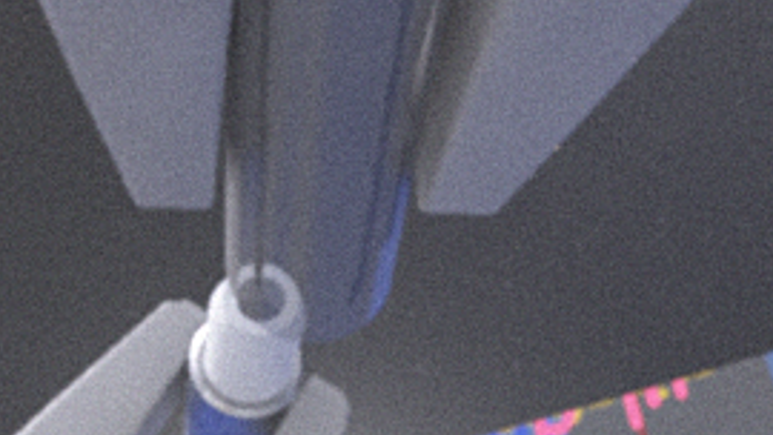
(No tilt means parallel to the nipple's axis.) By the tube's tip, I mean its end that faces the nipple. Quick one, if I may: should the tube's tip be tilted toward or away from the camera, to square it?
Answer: Away
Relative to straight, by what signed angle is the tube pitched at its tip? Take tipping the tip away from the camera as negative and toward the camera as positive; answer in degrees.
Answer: +2°
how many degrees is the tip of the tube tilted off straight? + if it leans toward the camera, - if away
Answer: +2°
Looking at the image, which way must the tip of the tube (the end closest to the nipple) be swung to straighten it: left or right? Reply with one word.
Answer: left
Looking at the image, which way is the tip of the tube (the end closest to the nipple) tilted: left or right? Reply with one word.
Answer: right
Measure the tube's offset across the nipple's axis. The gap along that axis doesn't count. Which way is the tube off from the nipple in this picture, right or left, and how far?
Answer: Right, 3.5 mm
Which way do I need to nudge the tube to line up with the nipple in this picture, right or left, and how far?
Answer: Left, 3.5 mm
